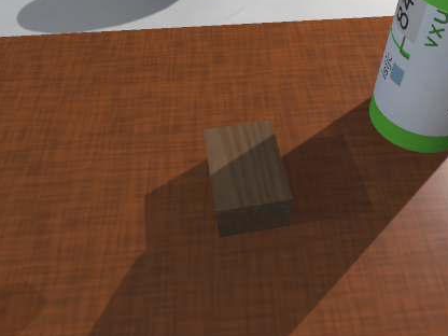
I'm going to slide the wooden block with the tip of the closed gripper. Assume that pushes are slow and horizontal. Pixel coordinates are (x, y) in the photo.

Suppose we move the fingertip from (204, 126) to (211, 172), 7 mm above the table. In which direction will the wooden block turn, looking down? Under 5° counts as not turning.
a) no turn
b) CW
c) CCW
c
